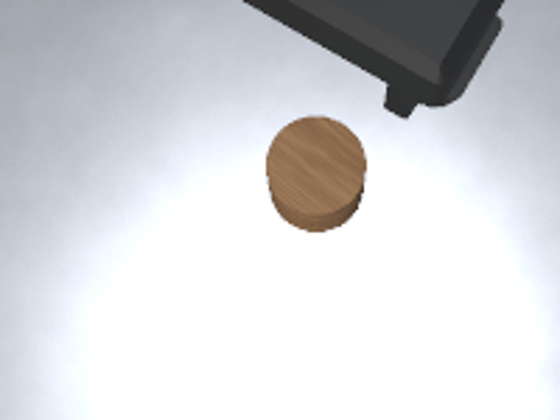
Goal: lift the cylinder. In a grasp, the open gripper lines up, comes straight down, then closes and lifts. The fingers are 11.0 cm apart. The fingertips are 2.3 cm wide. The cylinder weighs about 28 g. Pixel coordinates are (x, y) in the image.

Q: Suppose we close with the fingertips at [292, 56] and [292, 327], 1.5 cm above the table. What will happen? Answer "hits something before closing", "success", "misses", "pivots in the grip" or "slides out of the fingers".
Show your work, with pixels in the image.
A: Way in: clear.
The fingers overlap it by 2.5 cm from their tips.
Width at the pads: 3.8 cm
Once gripped, the pads press on it head-on.
Weight: about 28 g
Center of mass: [316, 176], 1.0 cm horizontally from the middle of where it's gripped
The pads can hold that.
Answer: success
